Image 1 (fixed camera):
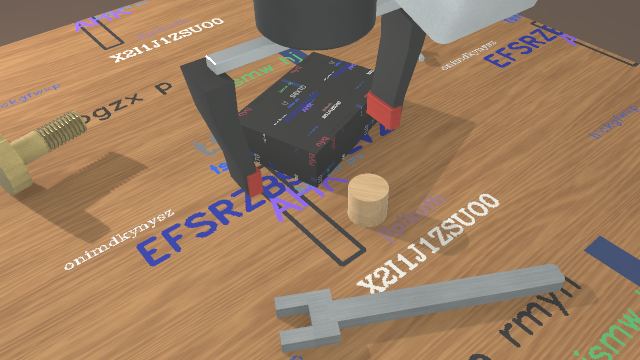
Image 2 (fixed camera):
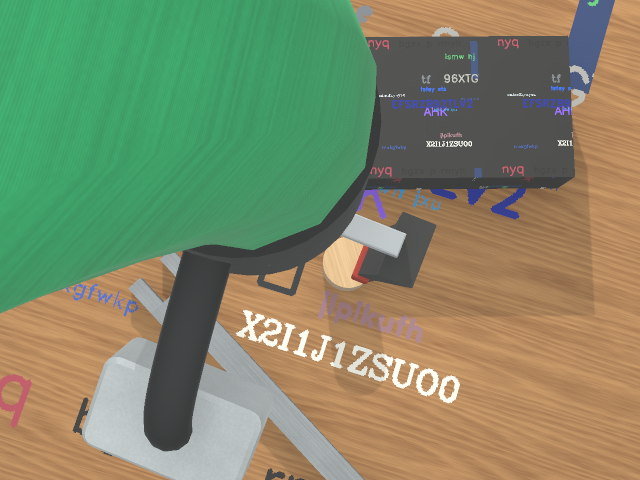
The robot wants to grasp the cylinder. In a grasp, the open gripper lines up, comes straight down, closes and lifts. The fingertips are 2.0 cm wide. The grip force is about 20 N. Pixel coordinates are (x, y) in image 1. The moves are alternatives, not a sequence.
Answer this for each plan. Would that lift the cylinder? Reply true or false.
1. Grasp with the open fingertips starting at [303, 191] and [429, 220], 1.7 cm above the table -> true
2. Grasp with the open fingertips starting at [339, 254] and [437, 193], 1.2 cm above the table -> false
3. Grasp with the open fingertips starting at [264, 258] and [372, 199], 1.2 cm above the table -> false
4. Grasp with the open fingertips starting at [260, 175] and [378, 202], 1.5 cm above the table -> false
